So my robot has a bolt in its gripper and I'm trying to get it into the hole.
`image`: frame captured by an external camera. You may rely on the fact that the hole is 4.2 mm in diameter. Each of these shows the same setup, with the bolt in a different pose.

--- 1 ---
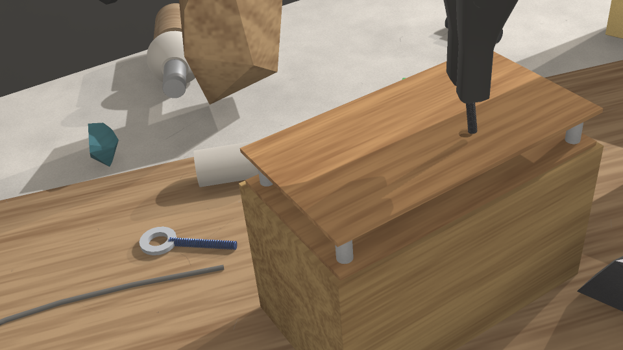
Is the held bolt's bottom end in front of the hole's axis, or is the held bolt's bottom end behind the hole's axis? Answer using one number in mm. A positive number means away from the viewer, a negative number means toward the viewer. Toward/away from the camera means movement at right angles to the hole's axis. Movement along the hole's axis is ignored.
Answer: -1.7

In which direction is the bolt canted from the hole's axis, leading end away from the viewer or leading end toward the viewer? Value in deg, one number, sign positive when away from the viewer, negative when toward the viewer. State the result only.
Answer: -2

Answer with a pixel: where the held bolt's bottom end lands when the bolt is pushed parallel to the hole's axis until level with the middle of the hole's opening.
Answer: x=472, y=136

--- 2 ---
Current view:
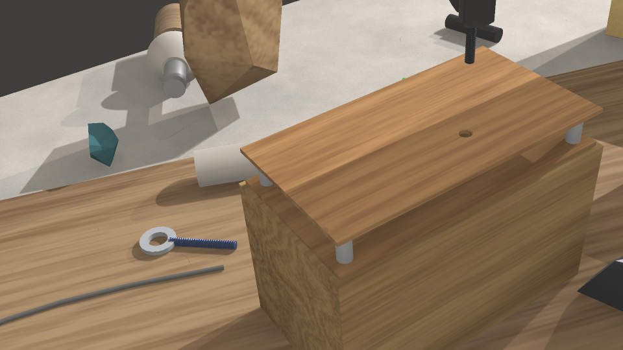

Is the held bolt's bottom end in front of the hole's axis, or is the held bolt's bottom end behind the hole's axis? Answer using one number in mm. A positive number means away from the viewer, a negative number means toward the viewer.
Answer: 0.0

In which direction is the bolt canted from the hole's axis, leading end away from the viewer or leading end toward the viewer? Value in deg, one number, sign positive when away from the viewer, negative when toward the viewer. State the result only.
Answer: 0

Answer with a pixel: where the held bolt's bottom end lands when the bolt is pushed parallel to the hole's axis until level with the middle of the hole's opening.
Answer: x=465, y=133

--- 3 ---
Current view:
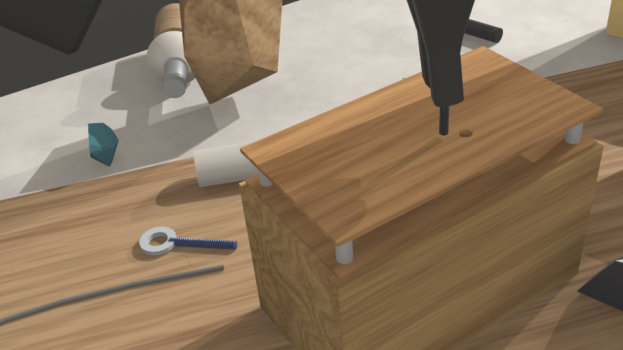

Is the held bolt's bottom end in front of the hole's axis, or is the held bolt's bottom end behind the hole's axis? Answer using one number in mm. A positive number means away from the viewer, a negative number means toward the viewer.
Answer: -2.3

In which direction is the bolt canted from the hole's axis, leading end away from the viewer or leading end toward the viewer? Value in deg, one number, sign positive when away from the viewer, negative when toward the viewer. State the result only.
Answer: 0

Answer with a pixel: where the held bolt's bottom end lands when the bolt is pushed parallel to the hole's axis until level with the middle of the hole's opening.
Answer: x=443, y=136

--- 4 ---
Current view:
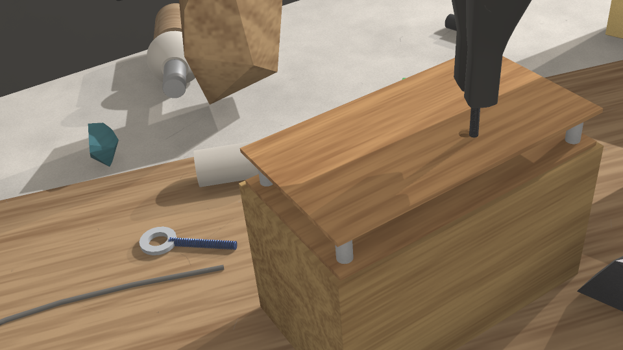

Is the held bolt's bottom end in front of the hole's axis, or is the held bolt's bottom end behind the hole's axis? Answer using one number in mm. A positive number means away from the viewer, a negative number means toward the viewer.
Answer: -1.2

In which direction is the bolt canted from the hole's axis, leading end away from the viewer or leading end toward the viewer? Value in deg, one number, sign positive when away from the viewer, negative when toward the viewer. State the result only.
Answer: 0

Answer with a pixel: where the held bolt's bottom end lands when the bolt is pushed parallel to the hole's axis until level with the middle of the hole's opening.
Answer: x=473, y=135

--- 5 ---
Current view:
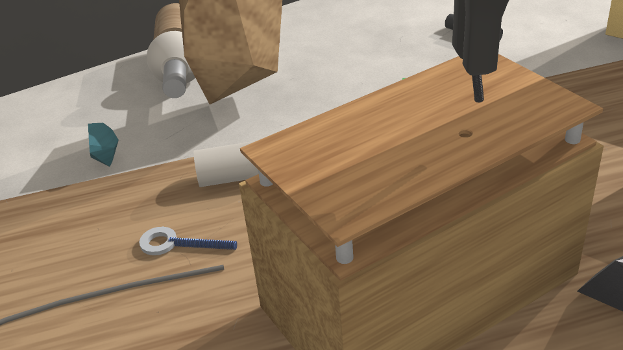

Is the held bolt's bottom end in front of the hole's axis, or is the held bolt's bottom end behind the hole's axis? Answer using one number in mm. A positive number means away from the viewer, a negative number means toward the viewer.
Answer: 2.2

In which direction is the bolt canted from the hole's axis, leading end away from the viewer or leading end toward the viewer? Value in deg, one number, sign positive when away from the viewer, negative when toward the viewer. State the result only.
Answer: 8

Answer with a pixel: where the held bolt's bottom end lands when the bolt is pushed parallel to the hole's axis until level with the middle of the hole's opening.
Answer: x=477, y=129

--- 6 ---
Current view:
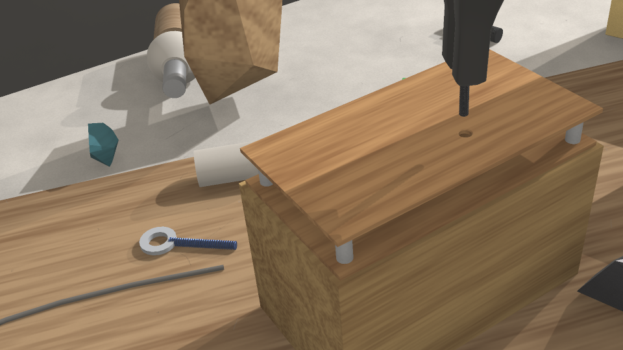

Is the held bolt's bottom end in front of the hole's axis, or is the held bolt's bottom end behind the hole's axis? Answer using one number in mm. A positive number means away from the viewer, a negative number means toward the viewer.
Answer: -2.5

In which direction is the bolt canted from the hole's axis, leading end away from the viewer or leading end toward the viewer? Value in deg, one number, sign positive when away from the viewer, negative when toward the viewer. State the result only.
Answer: 1

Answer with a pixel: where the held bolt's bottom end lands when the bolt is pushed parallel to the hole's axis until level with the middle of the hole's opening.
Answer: x=462, y=137

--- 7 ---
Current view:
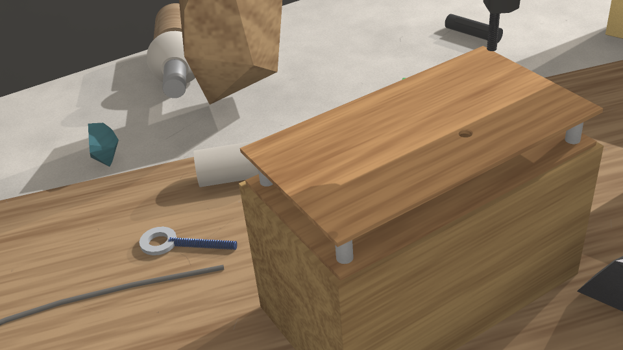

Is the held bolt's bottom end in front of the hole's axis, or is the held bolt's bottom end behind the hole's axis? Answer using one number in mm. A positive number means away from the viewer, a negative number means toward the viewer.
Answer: 3.6

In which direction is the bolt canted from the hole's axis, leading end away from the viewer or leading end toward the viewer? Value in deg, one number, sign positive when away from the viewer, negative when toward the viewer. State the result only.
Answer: -1

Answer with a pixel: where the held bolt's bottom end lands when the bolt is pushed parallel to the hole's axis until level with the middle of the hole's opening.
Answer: x=485, y=127

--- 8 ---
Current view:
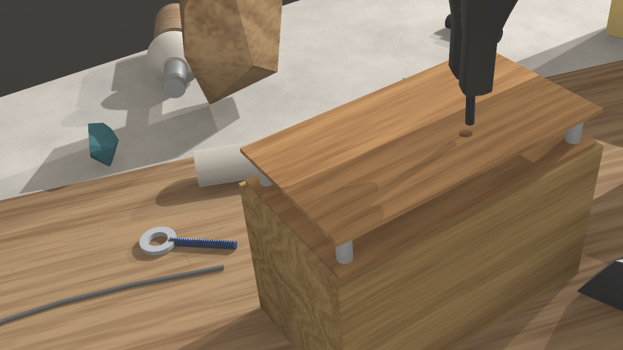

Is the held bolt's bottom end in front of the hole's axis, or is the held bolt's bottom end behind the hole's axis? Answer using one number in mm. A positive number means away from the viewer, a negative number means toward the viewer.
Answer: 0.4

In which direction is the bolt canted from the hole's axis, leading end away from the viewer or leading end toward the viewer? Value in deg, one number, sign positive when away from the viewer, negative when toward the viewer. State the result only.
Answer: 1

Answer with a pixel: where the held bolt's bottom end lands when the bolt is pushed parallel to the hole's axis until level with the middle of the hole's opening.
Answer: x=469, y=132
